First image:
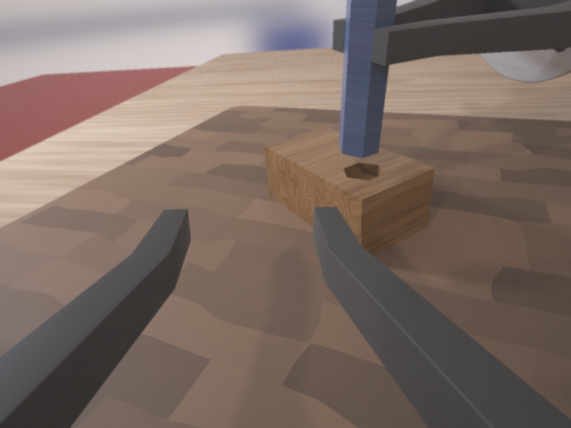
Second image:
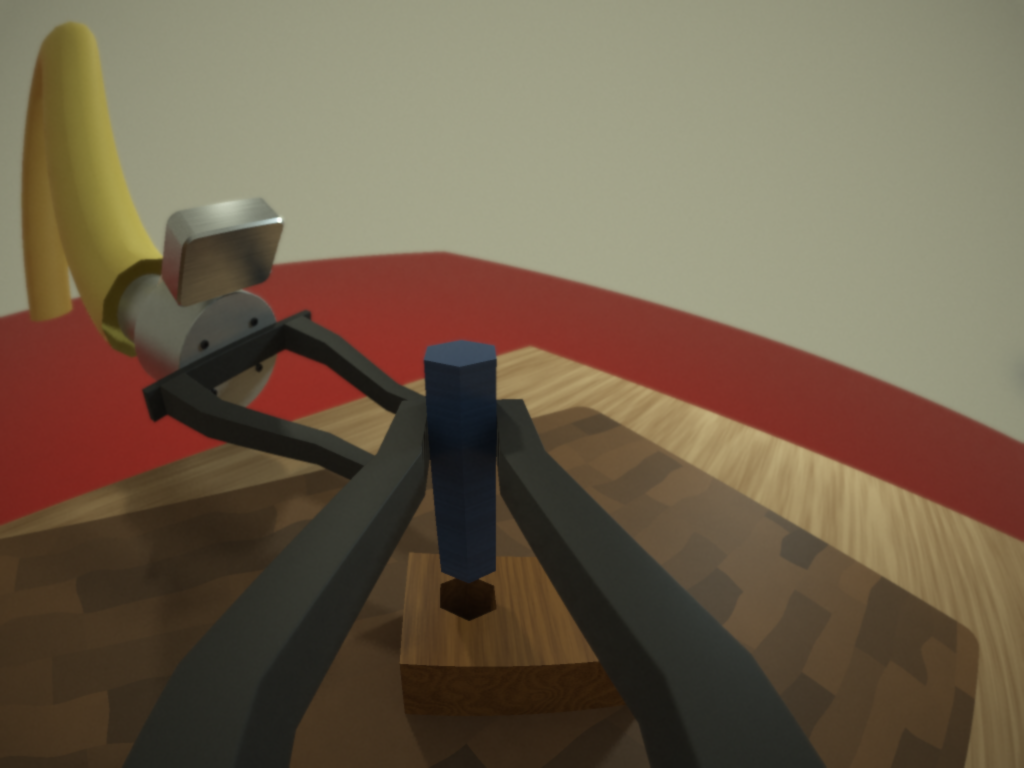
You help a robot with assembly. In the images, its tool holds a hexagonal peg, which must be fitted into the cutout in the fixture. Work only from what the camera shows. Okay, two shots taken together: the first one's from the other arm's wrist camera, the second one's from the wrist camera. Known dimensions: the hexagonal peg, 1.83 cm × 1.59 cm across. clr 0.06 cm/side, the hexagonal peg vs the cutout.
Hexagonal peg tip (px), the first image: [358, 148]
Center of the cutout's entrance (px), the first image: [363, 171]
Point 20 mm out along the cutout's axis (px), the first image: [364, 129]
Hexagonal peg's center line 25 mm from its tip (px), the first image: [363, 92]
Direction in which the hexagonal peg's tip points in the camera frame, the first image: [0.02, 0.82, 0.57]
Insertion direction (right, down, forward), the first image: [0.08, 0.86, 0.50]
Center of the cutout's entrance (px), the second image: [467, 596]
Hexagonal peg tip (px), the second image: [468, 560]
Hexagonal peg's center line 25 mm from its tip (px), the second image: [465, 494]
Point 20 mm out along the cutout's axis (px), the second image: [472, 551]
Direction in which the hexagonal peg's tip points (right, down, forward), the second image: [-0.02, 0.91, 0.41]
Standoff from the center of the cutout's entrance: 12 mm
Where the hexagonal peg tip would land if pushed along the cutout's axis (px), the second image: [465, 587]
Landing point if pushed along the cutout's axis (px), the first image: [358, 173]
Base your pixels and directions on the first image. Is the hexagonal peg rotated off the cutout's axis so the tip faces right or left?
Left
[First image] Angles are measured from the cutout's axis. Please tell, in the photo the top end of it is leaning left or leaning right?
right
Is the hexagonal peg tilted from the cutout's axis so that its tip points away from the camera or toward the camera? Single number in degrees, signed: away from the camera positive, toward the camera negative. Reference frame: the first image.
+4
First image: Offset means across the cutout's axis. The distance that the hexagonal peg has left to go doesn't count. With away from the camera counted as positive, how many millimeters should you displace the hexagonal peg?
3 mm
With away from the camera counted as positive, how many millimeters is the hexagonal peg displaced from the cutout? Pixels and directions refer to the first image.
-3 mm
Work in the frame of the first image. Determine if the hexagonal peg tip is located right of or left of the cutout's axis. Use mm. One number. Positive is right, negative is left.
-2
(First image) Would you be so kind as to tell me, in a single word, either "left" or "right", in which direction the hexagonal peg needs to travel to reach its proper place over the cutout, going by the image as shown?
right
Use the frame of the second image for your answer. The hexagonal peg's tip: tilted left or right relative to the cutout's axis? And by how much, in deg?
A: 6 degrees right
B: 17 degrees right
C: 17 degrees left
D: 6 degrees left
A
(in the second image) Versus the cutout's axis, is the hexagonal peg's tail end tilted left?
Yes
